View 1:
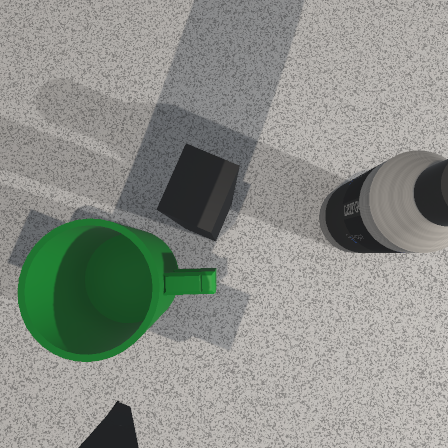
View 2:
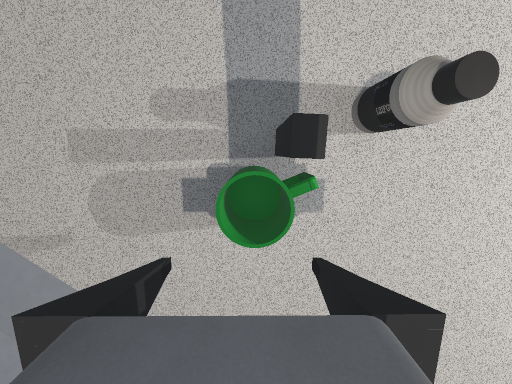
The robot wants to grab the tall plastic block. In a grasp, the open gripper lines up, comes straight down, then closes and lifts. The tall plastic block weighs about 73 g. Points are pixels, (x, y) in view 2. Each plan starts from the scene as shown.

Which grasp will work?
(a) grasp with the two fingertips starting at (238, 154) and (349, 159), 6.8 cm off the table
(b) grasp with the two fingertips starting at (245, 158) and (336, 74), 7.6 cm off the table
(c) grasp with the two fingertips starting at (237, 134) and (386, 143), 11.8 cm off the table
(a)

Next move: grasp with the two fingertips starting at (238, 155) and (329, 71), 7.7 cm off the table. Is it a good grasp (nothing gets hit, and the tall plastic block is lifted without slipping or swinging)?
No

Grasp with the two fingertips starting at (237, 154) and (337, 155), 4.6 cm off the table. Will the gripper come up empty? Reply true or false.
false

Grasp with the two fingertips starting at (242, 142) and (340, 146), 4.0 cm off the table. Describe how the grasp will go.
It's held firmly, and lifts cleanly.

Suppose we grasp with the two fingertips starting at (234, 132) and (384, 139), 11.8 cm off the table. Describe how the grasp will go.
The fingers miss it, and close on air.

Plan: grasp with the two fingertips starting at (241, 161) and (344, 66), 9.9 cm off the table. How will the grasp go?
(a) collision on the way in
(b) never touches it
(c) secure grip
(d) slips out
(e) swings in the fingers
d
